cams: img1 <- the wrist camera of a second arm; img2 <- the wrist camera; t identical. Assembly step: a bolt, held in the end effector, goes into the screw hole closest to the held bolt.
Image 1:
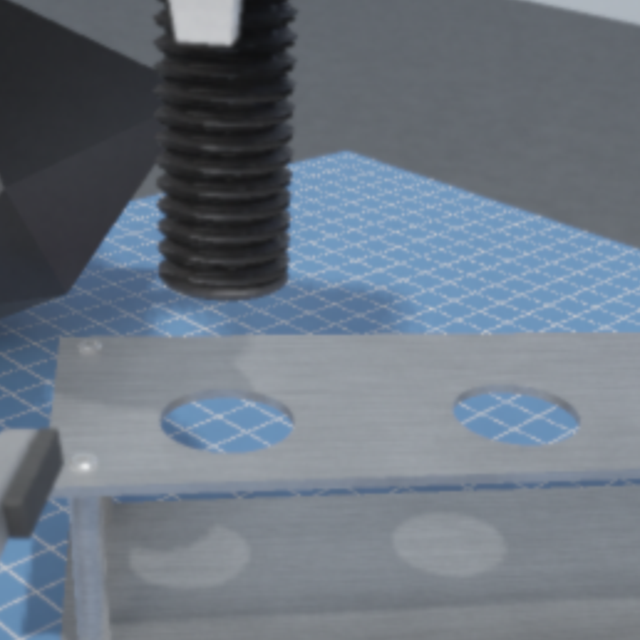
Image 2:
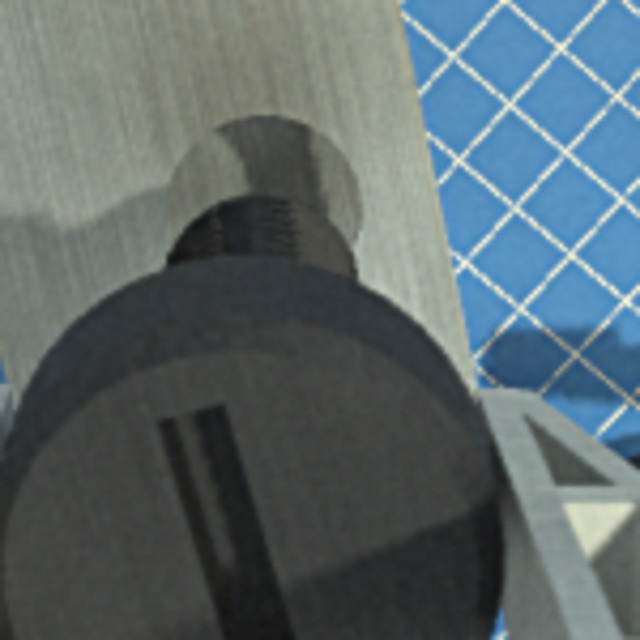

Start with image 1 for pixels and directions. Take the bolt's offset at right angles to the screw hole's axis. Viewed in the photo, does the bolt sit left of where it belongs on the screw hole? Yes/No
Yes

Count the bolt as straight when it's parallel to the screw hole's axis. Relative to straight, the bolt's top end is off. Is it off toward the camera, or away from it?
away

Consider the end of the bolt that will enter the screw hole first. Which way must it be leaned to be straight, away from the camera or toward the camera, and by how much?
Away from the camera, 2°

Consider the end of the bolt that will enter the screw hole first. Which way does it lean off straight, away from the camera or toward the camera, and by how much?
Toward the camera, 2°
